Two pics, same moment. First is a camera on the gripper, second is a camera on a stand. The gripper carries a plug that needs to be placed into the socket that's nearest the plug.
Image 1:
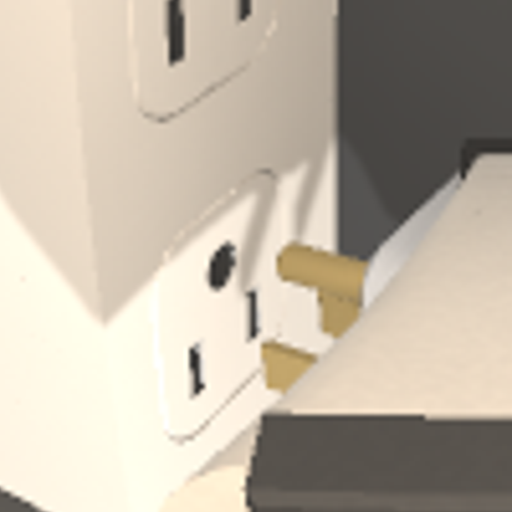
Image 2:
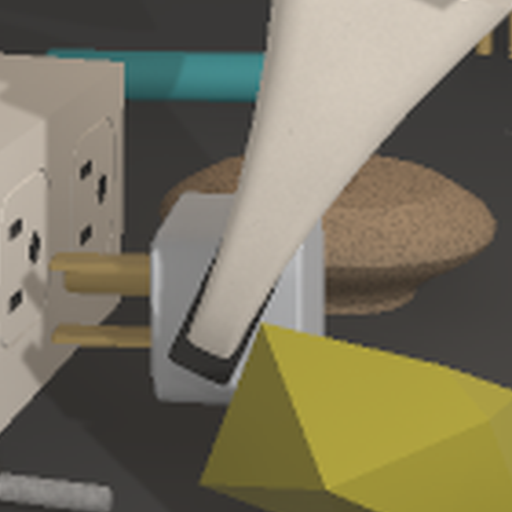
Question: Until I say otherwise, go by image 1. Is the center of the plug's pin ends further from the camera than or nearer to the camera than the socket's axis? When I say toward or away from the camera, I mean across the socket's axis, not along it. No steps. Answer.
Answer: further
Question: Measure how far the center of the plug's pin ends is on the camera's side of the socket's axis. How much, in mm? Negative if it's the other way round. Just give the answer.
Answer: -4
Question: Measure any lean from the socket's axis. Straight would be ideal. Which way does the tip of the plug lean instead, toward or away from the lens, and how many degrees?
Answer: Away from the lens, 4.8°
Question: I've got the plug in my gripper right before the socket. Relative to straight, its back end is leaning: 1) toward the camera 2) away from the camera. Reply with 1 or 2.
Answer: 1
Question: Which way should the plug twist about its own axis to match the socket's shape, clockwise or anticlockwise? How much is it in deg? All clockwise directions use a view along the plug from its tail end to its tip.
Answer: 0.0°
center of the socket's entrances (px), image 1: [224, 306]
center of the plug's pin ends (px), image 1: [289, 301]
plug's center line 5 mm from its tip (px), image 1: [324, 311]
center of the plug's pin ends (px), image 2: [59, 288]
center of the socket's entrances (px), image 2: [24, 257]
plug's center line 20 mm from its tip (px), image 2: [175, 293]
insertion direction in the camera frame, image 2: [-0.93, -0.06, 0.36]
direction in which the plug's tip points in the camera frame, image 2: [-0.96, 0.00, 0.29]
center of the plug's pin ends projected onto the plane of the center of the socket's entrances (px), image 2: [24, 284]
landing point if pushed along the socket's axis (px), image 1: [246, 285]
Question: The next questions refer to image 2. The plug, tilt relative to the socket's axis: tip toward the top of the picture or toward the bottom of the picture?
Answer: down
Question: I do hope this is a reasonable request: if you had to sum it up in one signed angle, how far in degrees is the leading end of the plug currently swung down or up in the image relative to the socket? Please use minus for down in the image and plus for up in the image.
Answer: -3.6°
